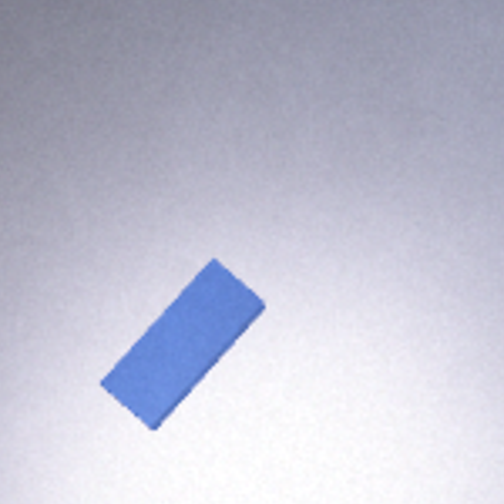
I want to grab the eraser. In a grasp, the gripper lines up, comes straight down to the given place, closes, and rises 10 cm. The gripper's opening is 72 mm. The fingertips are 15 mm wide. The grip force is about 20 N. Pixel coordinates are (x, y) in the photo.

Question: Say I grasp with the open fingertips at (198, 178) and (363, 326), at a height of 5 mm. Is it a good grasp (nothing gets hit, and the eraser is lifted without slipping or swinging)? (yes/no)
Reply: no
